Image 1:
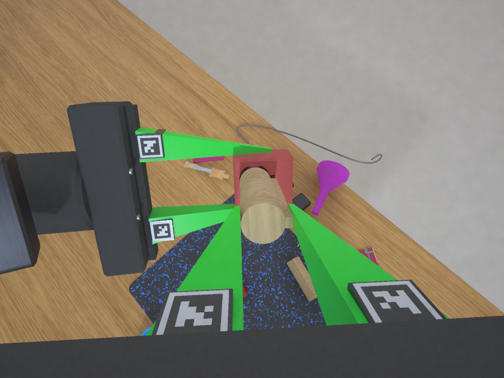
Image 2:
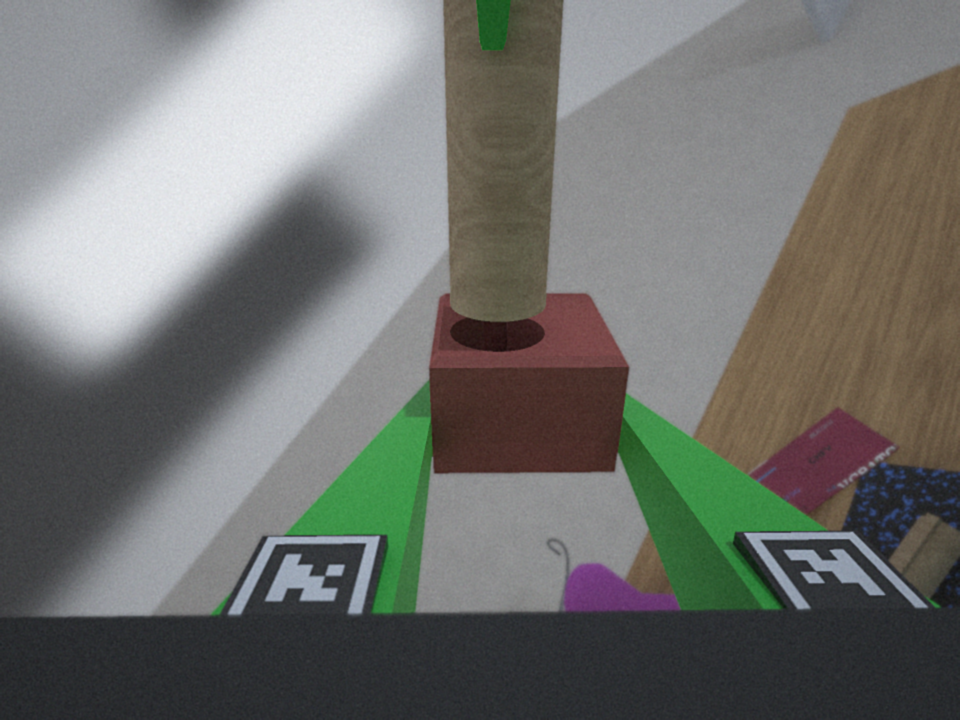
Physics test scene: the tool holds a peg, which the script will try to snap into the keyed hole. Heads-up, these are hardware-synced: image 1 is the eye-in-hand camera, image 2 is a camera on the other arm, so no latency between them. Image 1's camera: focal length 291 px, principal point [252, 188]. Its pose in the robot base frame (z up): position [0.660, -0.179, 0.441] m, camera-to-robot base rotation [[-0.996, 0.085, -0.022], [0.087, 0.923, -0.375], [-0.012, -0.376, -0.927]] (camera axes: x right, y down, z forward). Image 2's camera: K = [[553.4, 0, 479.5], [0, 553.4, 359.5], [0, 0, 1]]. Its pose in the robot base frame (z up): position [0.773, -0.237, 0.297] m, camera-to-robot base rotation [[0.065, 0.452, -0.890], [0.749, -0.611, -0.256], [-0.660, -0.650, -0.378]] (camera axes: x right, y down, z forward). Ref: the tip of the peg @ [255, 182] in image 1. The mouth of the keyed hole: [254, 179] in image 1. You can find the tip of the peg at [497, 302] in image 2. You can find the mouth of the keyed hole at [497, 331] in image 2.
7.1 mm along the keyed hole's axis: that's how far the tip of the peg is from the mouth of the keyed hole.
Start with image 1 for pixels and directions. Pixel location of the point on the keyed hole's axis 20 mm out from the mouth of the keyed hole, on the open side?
[256, 188]
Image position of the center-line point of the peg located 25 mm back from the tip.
[257, 195]
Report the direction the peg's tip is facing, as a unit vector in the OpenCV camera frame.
[-0.05, -0.33, 0.94]
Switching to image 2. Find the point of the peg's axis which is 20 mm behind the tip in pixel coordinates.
[499, 215]
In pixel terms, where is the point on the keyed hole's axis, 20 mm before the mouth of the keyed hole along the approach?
[498, 248]
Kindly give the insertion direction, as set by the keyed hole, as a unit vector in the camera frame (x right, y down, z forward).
[0.00, 0.89, 0.45]
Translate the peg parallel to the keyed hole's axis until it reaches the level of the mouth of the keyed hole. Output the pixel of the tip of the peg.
[497, 331]
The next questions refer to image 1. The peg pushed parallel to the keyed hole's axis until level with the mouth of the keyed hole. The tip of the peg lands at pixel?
[254, 179]
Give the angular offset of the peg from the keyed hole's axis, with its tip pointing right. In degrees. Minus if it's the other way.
0.0
